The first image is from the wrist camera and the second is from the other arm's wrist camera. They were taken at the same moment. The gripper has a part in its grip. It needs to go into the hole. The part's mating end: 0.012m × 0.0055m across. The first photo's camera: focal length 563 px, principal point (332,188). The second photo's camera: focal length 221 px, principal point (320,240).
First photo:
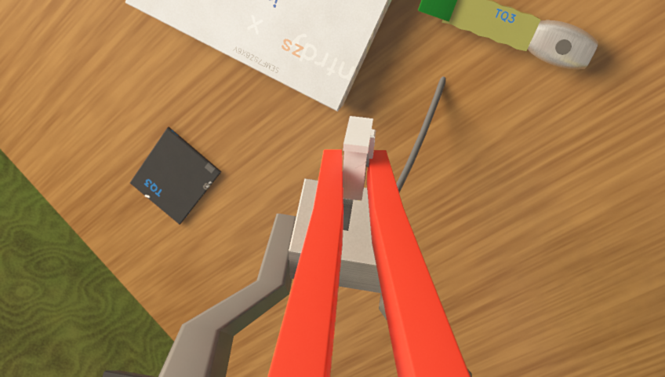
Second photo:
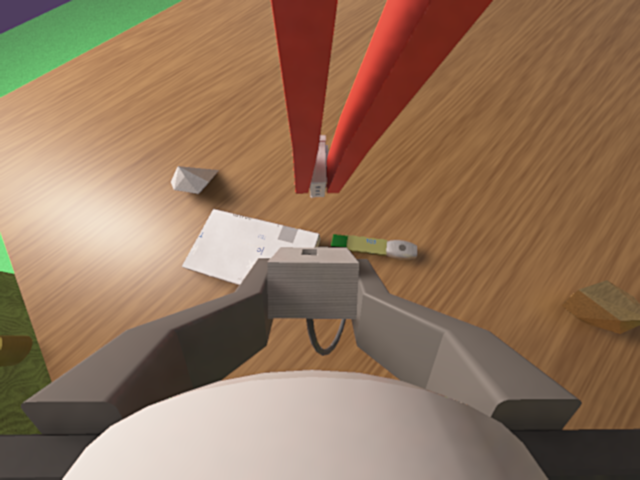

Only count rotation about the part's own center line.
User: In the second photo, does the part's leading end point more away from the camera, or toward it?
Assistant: Toward
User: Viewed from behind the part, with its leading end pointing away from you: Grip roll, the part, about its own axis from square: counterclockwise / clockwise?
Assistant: Clockwise
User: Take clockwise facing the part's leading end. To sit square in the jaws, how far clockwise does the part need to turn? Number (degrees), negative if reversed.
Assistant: 8
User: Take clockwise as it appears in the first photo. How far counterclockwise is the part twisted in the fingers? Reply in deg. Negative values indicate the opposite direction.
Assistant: -8
